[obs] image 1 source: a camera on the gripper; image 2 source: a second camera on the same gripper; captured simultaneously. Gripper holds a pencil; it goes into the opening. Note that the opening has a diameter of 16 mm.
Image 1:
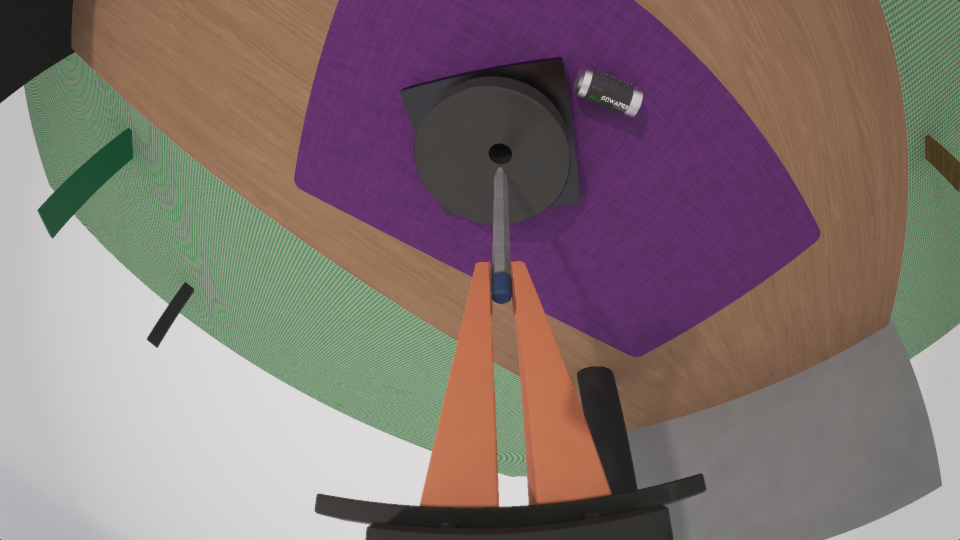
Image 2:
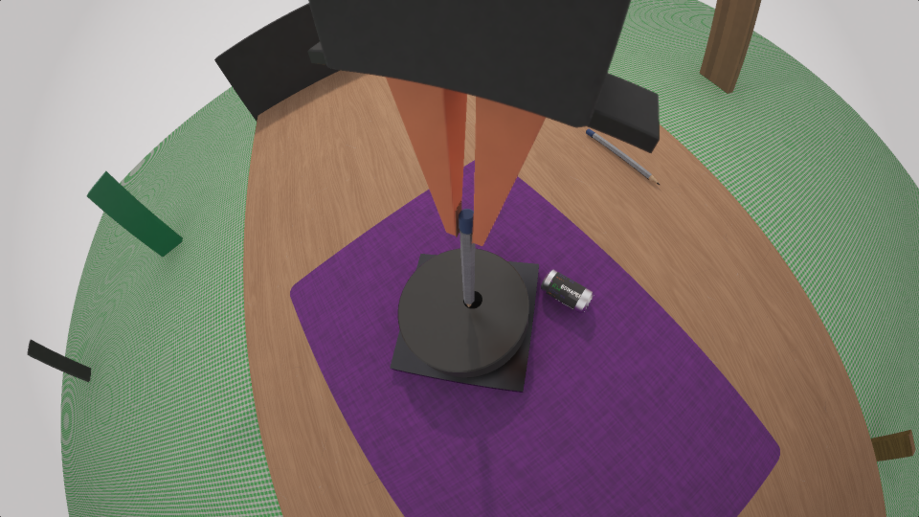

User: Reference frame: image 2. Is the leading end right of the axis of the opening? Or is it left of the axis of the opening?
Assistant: Left
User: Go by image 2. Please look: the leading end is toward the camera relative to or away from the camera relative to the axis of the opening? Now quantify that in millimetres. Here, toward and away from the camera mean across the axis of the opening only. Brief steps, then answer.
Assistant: Image 2: leading end at [469, 307], opening at [472, 299]
Image 1: leading end at [500, 166], opening at [500, 154]
Let g be the gap along the axis, d the offset away from image 2's camera, and s the offset to the right in image 2
s ≈ -5.1 mm
In image 2 it looks -4.4 mm out along the axis: 0.4 g + 0.92 d + 0.02 s = -4.4
In image 1 it looks 8.1 mm out along the axis: 0.47 g - 0.48 d - 0.74 s = 8.1
Solving: g = 3.1 mm, d = -6.0 mm
Answer: 6.0 mm toward
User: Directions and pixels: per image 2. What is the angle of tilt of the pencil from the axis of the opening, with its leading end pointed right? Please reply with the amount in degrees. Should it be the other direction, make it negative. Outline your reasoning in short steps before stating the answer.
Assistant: Leading end at [469, 307]
50 mm back along its center line: [468, 279]
If it were straight, that would be at [457, 280]
The difference has a component of 10.6 px right
At about 1.51 px/mm, that's 10.6 / 1.51 = 7.0 mm
Its rear end leans asin(7.0 / 50) = 8° that way, so its leading end points left
Answer: -8
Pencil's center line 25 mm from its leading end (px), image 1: [500, 183]
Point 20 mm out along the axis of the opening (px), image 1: [496, 168]
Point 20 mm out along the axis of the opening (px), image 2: [469, 290]
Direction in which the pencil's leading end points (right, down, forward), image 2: [0.03, 0.50, 0.87]
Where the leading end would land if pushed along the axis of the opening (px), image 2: [469, 308]
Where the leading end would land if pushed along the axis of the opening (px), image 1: [500, 164]
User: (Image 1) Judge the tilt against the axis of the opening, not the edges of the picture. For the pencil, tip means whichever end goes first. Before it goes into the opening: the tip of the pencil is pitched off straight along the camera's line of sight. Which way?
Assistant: Away from the lens
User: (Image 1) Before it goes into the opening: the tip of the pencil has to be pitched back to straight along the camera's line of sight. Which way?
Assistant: Toward the lens
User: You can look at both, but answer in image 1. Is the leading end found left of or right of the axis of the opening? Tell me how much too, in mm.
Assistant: 2.2 mm right
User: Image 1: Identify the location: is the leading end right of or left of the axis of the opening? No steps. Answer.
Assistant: Right
